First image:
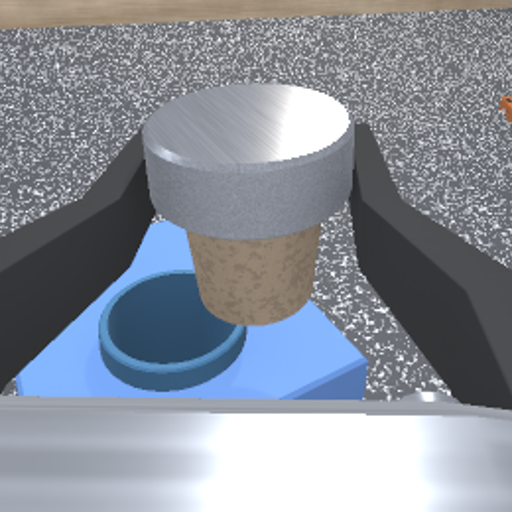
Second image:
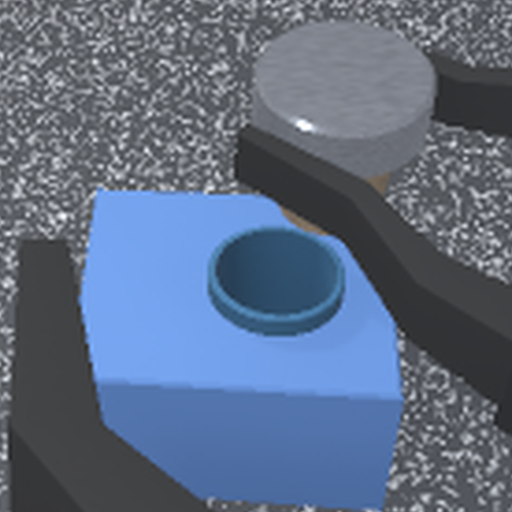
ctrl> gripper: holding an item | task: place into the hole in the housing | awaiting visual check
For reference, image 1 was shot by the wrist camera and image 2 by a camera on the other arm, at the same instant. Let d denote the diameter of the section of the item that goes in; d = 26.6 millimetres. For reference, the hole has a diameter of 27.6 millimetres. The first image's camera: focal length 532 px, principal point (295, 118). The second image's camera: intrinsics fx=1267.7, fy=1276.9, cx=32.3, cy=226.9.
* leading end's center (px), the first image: (256, 283)
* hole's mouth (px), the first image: (174, 313)
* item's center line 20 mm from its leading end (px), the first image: (253, 200)
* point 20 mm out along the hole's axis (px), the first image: (172, 233)
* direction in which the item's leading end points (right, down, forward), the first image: [0.00, 0.92, 0.40]
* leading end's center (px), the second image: (327, 199)
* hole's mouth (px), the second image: (276, 271)
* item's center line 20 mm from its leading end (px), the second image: (336, 134)
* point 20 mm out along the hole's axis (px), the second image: (281, 204)
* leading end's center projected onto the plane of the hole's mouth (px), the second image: (324, 232)
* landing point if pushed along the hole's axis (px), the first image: (255, 323)
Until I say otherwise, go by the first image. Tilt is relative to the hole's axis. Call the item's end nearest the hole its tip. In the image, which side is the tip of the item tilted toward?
Right
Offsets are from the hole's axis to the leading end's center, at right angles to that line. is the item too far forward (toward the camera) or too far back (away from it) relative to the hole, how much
too far forward, 4.4 mm
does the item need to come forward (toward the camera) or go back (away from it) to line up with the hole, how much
back, 4.4 mm
